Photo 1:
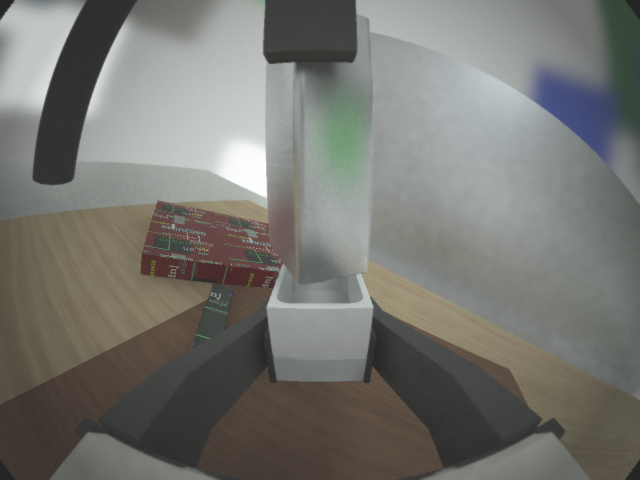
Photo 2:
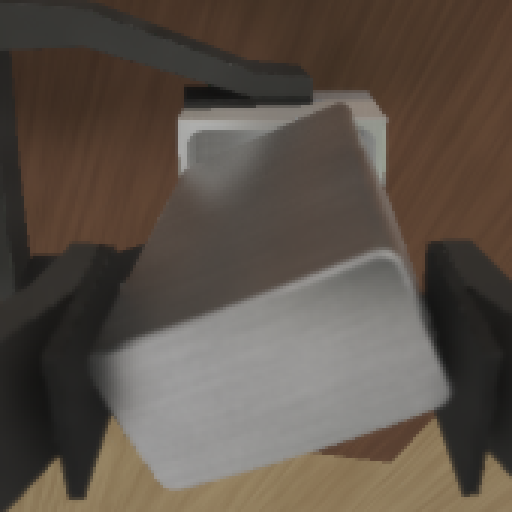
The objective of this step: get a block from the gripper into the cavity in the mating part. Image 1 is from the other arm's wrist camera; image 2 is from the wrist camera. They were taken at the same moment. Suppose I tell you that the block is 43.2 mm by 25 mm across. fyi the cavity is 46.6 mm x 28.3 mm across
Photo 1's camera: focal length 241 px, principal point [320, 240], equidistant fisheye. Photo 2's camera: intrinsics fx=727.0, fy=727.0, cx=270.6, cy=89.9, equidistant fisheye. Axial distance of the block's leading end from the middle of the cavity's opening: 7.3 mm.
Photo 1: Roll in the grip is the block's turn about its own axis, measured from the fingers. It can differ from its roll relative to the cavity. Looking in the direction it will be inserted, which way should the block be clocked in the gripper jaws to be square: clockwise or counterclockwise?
Clockwise
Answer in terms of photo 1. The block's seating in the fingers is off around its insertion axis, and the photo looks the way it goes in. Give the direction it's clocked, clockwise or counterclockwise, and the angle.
counterclockwise, 23°
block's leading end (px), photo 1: [312, 256]
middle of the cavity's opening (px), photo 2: [282, 184]
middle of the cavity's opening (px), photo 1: [320, 273]
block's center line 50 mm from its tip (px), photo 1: [310, 121]
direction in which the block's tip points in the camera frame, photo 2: [0.03, -0.19, 0.98]
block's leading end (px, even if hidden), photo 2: [282, 182]
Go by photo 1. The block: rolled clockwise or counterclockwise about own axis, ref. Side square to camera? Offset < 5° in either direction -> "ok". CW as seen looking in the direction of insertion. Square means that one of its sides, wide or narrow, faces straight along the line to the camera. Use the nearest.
counterclockwise
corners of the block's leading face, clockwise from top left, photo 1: [270, 243], [318, 237], [368, 271], [300, 286]
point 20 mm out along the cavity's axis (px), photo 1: [320, 223]
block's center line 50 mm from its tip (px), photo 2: [276, 272]
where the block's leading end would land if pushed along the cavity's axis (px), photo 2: [281, 172]
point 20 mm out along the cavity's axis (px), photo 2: [284, 213]
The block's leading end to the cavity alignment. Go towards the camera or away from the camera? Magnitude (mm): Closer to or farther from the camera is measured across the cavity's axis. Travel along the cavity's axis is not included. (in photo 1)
away, 0.1 mm
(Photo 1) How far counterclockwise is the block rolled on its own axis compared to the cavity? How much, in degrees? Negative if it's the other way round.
23
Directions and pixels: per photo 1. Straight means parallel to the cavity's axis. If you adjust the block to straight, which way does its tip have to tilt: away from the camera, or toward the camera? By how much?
Toward the camera, 2 degrees
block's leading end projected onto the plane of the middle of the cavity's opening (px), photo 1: [312, 273]
